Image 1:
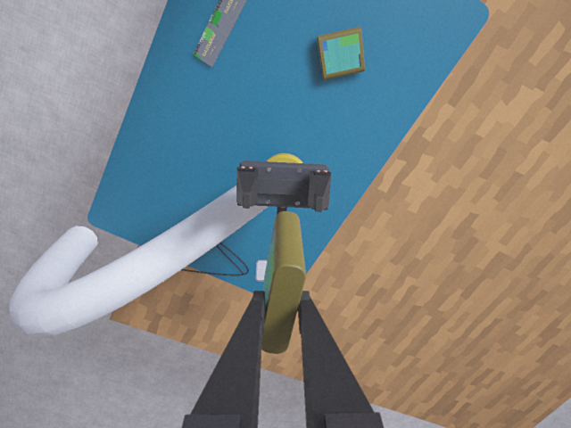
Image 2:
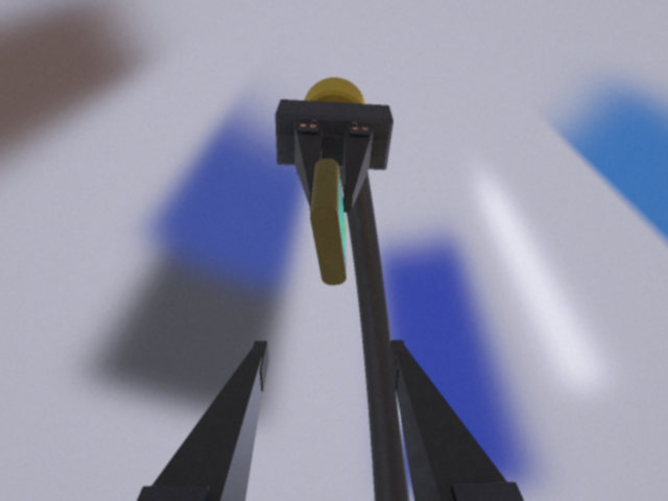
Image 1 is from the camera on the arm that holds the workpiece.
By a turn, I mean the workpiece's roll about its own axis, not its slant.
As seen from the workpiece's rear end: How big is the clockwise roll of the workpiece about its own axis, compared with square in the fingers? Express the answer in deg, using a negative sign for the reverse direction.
10
